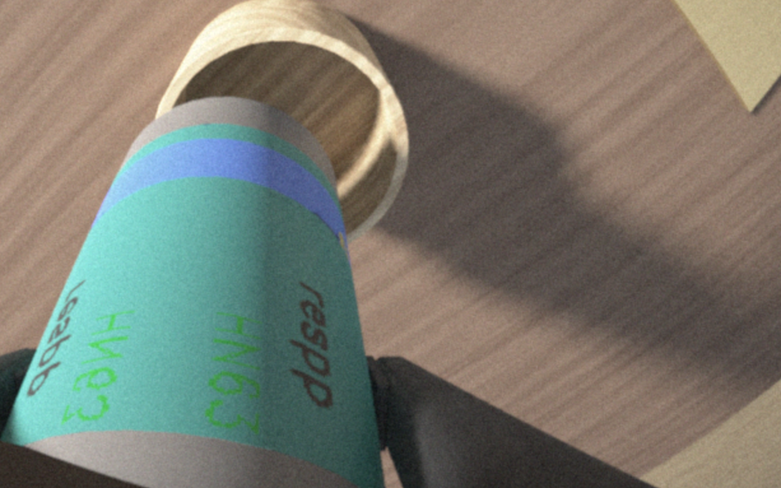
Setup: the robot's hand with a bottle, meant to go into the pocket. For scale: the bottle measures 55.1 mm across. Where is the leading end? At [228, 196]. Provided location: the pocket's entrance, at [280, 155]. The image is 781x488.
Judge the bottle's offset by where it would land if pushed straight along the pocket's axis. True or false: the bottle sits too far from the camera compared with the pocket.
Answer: True
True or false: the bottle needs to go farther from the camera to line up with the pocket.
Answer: False
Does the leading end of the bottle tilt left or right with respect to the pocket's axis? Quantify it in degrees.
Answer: Left, 1 degree
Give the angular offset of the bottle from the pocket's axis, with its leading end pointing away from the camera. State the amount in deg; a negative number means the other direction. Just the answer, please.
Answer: -1
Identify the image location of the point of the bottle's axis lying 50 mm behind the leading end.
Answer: [209, 331]
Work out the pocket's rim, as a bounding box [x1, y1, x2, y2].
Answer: [163, 41, 397, 253]
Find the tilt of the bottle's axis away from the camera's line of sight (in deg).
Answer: 30 degrees
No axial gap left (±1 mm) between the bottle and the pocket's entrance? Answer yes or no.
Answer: No
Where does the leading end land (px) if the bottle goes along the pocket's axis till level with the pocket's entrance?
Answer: [230, 183]
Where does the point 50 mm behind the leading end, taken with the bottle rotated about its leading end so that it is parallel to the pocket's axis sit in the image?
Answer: [206, 326]
